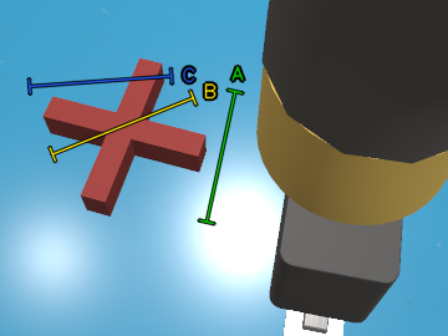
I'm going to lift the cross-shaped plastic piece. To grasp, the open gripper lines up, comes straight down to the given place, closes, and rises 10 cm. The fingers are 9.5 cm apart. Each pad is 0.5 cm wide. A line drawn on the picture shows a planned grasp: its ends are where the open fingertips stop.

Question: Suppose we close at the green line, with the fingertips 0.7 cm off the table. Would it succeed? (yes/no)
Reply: no
